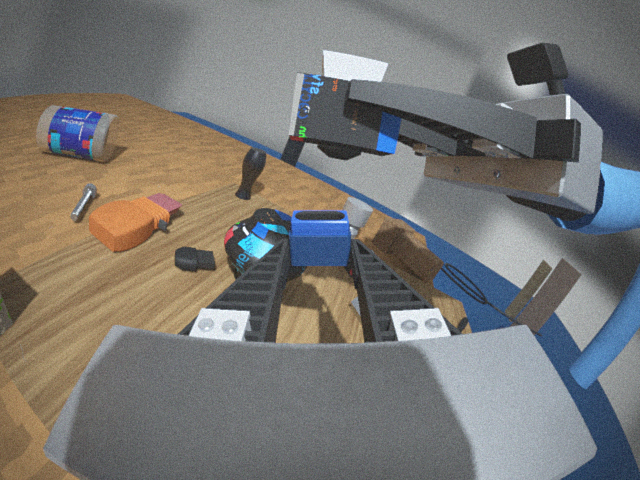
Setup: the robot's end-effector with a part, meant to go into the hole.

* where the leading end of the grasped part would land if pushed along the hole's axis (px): (336, 215)
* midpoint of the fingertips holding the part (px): (339, 98)
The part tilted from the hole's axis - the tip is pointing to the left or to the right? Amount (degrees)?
left, 8.5°
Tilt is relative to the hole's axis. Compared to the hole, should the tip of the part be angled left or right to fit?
Right.
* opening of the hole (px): (320, 215)
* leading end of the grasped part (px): (337, 159)
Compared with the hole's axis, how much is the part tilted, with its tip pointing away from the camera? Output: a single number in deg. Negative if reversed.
-16.7
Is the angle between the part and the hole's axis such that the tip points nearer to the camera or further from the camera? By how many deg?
nearer, 16.7°
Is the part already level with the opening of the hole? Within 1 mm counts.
no
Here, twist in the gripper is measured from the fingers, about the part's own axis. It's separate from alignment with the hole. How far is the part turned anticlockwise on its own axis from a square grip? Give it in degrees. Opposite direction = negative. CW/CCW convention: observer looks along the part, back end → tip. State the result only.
-7.9
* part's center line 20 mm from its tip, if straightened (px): (338, 114)
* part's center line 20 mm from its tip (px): (344, 116)
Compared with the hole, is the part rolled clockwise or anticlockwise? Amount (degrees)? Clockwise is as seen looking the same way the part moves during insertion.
anticlockwise, 1.2°
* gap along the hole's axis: 28 mm
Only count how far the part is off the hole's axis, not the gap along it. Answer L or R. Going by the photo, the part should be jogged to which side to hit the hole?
L
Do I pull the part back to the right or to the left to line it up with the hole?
left
